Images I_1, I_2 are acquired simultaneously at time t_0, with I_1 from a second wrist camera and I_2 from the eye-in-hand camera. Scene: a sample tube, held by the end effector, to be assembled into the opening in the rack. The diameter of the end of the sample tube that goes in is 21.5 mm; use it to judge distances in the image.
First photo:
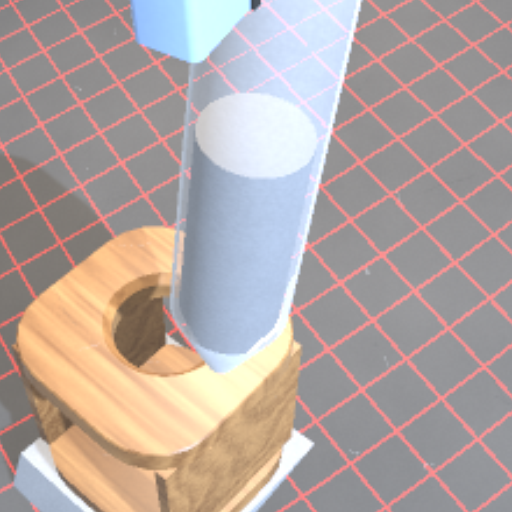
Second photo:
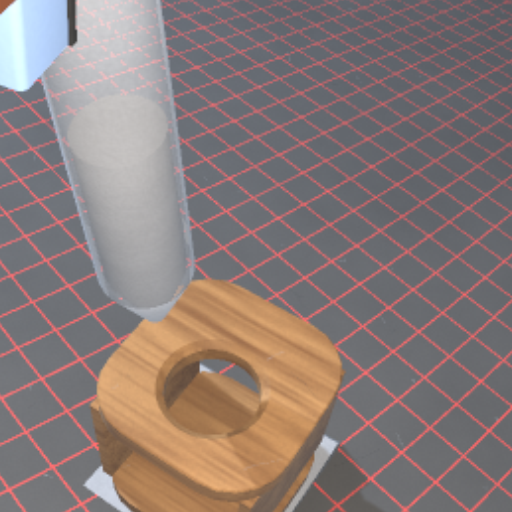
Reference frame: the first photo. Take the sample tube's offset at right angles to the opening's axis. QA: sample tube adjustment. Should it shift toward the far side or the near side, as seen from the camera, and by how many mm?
Far side, 16.8 mm
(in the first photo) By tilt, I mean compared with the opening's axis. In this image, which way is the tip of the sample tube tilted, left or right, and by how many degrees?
Left, 5 degrees
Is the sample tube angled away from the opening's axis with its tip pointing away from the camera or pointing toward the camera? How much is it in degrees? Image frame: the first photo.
0°
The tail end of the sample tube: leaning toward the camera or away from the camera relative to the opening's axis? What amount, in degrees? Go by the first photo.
0°
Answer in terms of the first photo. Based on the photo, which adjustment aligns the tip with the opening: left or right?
Left
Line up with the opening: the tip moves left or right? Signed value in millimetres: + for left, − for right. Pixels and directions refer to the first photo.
11.0
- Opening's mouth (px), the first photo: [165, 322]
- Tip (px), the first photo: [220, 362]
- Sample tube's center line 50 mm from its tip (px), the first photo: [247, 191]
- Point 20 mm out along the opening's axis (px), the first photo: [160, 266]
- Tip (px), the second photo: [155, 312]
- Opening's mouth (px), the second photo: [212, 387]
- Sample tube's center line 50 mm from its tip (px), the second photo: [126, 175]
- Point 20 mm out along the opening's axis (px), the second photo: [215, 345]
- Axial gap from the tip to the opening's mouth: 10.3 mm
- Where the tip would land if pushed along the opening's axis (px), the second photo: [156, 335]
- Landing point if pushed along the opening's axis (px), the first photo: [221, 388]
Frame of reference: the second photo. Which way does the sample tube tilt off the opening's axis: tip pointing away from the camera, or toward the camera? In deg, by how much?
Away, 1°
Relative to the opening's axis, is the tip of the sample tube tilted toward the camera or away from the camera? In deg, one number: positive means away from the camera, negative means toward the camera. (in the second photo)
1
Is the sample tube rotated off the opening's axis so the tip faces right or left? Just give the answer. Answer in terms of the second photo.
Right
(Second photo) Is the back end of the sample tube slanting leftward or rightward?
It slants leftward.
